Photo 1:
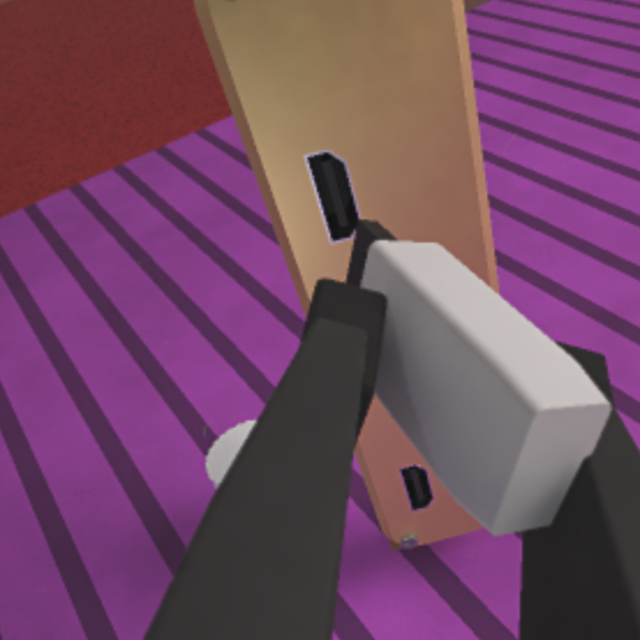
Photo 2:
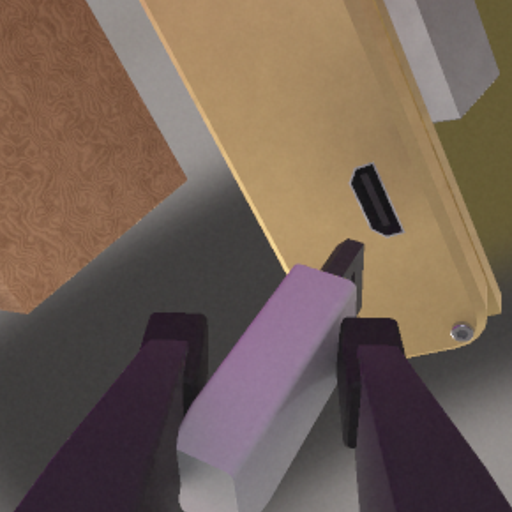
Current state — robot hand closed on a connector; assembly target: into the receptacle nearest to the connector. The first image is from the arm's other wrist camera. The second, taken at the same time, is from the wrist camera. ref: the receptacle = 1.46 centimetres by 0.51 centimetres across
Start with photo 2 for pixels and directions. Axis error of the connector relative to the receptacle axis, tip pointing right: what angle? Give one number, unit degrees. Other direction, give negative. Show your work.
Tip at [350, 271]
30 mm back along its center line: [257, 414]
If it were straight, that would be at [313, 408]
The difference has a component of 53.5 px left
At about 7.84 px/mm, that's 53.5 / 7.84 = 6.8 mm
Its rear end leans asin(6.8 / 30) = 13° that way, so its tip points right
Answer: +13
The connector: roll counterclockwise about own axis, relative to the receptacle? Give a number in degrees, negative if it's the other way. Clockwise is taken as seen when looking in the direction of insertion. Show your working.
Across its tip, its midline runs from [337, 267] to [363, 276]
Matched to the receptacle, that would run from [338, 272] to [362, 270]
So it's rolled about 27° clockwise
Answer: -27
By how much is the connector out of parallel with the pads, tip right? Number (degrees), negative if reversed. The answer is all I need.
+27
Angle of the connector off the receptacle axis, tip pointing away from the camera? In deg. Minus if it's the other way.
-10
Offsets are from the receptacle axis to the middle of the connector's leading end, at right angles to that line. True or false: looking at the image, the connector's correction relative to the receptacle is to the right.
True
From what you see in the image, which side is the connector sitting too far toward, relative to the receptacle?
The left
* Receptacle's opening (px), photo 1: [336, 197]
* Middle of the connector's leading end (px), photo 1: [362, 270]
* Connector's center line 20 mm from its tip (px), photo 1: [433, 346]
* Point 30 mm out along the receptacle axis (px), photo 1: [362, 308]
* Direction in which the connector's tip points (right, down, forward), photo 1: [-0.46, -0.55, 0.70]
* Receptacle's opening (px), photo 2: [374, 202]
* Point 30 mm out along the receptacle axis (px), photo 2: [348, 302]
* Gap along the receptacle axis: 21.6 mm
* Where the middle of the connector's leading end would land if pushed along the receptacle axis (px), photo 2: [368, 204]
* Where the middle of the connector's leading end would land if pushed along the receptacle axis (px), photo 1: [343, 195]
